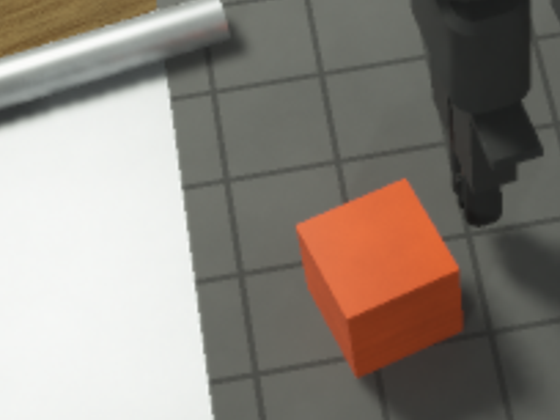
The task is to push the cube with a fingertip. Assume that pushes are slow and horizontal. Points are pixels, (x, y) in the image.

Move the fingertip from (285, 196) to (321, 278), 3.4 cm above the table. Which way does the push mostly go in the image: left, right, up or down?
down

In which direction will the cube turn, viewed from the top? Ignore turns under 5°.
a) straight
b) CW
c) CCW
c
